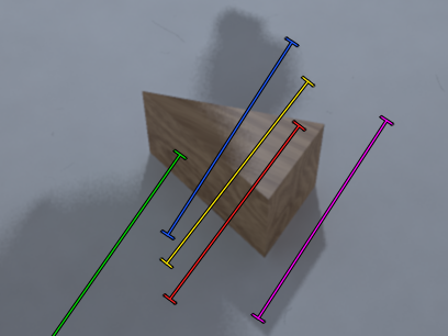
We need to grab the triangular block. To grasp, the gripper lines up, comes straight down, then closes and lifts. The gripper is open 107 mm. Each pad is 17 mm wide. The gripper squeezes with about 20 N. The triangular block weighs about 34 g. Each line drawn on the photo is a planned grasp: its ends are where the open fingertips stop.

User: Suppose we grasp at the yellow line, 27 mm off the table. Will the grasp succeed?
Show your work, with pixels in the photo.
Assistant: Open fingertips: [166, 263] and [308, 81]
Way in: clear.
The fingers overlap it by 10 mm from their tips.
Width at the pads: 35 mm
Once gripped, the pads press on it about 15° from head-on.
Weight: about 34 g
Center of mass: [241, 167], 4 mm horizontally from the middle of where it's gripped
The pads can hold that.
Answer: Yes
